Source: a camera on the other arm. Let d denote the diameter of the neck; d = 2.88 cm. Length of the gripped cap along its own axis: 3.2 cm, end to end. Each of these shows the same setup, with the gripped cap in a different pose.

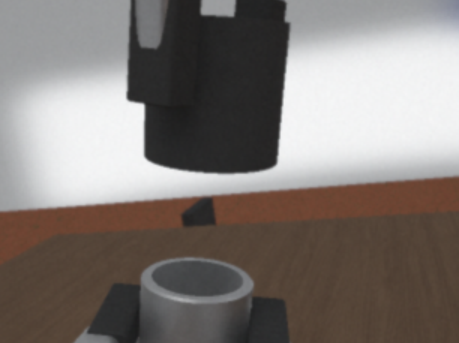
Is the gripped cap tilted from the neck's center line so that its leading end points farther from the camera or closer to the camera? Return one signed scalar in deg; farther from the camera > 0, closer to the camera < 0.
+1.4
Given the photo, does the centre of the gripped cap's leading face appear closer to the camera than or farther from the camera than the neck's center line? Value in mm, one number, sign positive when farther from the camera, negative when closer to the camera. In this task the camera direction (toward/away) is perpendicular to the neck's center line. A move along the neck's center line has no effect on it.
+1.8
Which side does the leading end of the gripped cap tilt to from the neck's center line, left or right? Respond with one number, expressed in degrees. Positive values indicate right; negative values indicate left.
+1.5
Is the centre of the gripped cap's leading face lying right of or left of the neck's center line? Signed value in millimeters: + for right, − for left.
+1.0
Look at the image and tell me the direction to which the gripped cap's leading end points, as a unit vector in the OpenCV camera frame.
[-0.06, 0.94, 0.33]

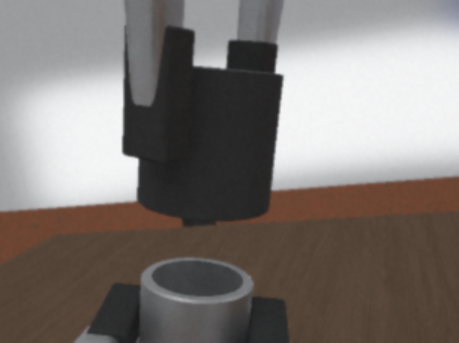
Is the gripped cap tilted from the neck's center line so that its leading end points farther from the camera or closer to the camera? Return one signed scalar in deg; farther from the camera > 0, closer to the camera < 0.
0.0
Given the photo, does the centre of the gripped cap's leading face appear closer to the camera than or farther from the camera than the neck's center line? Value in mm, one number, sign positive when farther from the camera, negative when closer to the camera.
0.0
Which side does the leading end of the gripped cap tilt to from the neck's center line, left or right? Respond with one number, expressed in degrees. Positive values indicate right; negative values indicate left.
0.0
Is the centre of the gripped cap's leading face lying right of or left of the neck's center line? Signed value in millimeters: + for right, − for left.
0.0
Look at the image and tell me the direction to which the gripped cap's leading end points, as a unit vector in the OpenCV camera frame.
[-0.08, 0.95, 0.30]

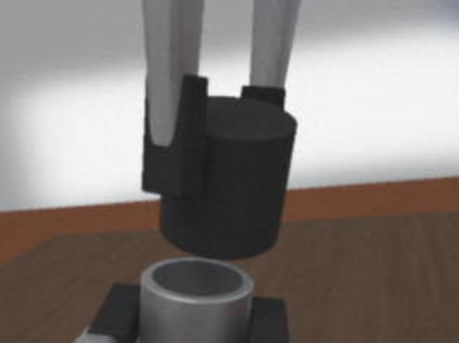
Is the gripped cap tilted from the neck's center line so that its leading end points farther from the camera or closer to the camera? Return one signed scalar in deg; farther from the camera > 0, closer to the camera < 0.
+12.7
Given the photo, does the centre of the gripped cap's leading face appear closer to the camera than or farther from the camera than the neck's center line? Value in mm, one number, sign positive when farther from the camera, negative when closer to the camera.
+11.6
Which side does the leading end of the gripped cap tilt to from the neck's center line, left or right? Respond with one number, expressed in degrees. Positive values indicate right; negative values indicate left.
-1.2
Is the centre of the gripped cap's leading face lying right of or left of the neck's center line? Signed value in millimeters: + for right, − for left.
+4.5
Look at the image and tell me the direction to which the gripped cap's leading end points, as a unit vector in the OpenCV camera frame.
[-0.10, 0.86, 0.50]

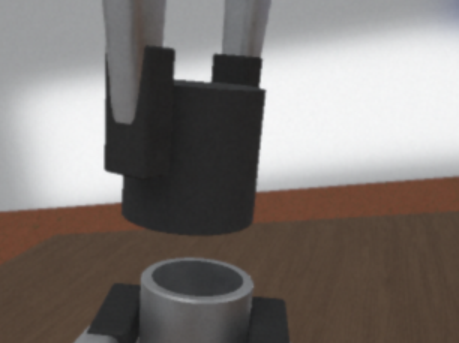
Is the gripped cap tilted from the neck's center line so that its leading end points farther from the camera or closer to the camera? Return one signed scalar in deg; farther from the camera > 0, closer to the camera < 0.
0.0
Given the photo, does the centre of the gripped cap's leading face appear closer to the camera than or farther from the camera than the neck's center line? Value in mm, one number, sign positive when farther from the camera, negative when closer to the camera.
+0.4
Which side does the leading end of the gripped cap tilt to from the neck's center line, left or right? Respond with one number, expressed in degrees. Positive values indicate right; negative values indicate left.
0.0
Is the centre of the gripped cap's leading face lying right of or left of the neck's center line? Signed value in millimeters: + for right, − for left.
-3.6
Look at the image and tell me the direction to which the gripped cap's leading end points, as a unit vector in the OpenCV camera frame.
[-0.08, 0.95, 0.30]

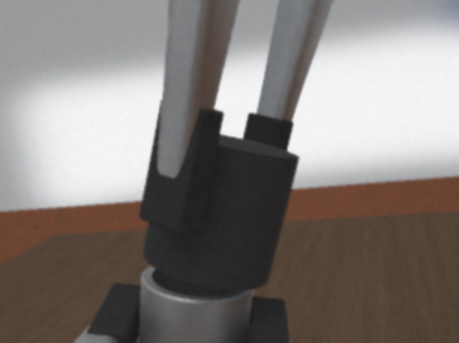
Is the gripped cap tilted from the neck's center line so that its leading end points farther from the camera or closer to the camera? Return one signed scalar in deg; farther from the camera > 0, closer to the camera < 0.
-2.8
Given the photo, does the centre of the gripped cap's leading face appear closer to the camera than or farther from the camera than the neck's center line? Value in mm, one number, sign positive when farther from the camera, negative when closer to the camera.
-0.6
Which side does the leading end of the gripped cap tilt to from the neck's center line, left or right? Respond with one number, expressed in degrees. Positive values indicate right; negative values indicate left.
-7.6
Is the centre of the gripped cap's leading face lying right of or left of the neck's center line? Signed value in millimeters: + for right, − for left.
+1.9
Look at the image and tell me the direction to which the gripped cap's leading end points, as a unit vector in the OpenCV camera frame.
[-0.21, 0.94, 0.25]

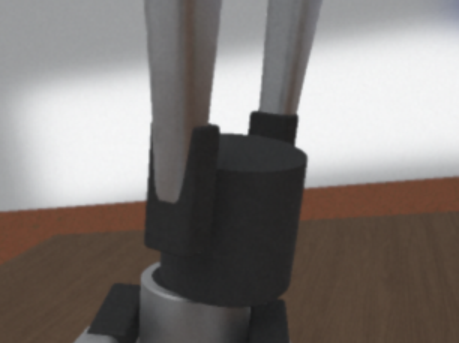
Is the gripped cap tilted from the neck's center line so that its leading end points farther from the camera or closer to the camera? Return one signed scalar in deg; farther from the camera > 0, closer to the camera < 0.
+6.0
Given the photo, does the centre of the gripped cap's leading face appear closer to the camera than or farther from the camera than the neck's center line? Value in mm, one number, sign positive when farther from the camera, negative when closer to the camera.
-3.5
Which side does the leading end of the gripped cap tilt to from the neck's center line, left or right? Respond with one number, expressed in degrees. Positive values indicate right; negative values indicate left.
+0.3
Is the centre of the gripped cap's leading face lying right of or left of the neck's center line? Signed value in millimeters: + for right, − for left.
+6.8
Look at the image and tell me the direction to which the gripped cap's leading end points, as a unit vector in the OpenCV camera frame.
[-0.08, 0.91, 0.40]

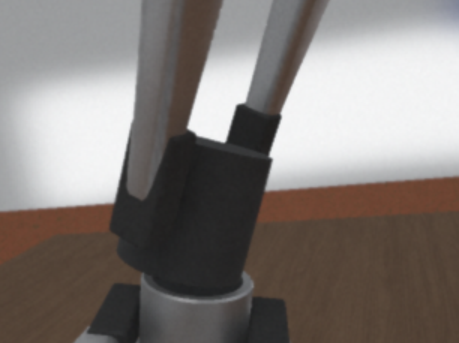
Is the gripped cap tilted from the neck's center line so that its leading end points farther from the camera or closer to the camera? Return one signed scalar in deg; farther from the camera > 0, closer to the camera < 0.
-4.5
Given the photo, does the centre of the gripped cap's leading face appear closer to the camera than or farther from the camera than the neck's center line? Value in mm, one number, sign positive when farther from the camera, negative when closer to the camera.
+0.9
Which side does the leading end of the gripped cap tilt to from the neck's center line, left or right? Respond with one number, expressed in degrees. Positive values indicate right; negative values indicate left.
-9.6
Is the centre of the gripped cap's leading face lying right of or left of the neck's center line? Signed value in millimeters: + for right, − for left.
-4.9
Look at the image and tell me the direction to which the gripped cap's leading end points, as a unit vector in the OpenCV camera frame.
[-0.24, 0.95, 0.21]
